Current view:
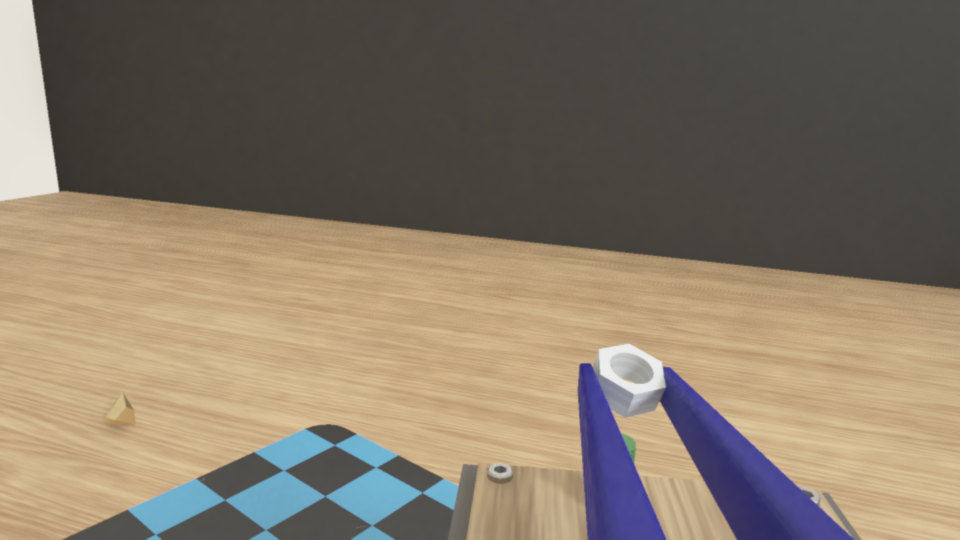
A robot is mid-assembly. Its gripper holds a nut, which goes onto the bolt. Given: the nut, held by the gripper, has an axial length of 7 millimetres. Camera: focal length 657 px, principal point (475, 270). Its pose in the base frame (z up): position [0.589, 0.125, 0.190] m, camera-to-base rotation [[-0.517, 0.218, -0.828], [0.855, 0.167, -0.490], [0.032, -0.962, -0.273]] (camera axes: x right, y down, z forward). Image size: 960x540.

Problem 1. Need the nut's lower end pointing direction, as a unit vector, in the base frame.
[-0.21, -0.28, -0.94]
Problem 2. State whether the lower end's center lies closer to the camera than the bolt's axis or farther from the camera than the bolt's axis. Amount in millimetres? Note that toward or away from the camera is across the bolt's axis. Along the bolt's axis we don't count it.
0.8 mm closer
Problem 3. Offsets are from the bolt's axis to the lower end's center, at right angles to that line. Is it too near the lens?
Yes
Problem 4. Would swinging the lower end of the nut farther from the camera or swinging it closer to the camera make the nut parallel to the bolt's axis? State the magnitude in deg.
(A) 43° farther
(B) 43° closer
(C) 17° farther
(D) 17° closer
D
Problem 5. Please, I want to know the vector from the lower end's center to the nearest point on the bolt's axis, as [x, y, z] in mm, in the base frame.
[-0.8, -0.1, 0.0]
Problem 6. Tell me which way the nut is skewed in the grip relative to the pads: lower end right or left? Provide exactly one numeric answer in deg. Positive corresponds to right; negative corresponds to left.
-8
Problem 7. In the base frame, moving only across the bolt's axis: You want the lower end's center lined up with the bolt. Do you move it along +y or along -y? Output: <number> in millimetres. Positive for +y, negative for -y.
-0.1
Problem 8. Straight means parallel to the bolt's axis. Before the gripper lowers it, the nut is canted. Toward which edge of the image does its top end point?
Right
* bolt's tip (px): (617, 440)
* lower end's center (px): (621, 392)
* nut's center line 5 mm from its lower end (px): (629, 374)
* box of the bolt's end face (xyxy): [599, 431, 636, 450]
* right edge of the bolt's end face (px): (636, 443)
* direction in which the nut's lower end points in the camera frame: [-0.16, 0.81, 0.56]
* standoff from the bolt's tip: 11.6 mm
